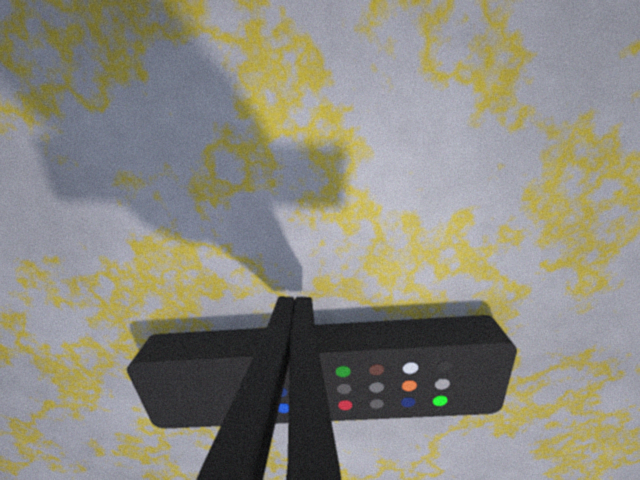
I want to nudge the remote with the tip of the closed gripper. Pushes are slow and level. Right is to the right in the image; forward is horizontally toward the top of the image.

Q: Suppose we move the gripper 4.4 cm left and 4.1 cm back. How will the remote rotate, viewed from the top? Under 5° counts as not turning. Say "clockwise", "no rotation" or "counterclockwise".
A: counterclockwise
